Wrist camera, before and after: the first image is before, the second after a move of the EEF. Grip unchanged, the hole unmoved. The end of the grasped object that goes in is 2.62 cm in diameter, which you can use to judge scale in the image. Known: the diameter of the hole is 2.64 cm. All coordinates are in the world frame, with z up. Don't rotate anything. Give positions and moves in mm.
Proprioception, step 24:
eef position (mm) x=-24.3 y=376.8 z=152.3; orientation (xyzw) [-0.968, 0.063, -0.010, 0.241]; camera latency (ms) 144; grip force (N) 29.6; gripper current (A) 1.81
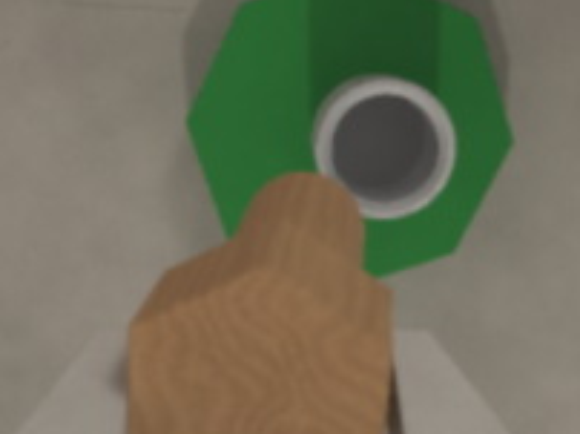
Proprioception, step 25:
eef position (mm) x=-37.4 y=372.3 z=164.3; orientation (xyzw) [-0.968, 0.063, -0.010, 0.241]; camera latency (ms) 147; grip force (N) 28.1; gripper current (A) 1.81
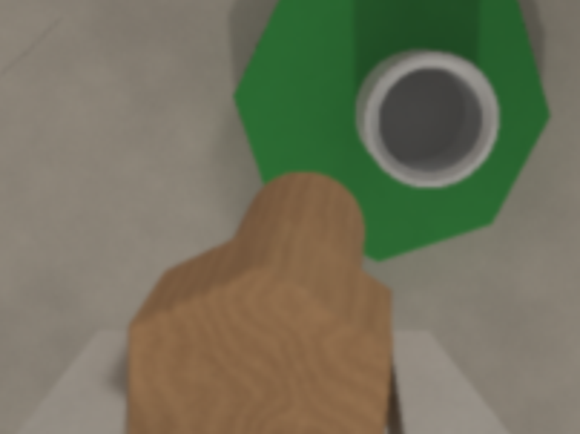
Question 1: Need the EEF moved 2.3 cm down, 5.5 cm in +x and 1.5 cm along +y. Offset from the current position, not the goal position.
x=55.0 y=15.0 z=-23.0
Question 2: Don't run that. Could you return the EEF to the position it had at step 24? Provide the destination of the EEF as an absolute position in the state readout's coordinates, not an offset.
x=-24.3 y=376.8 z=152.3
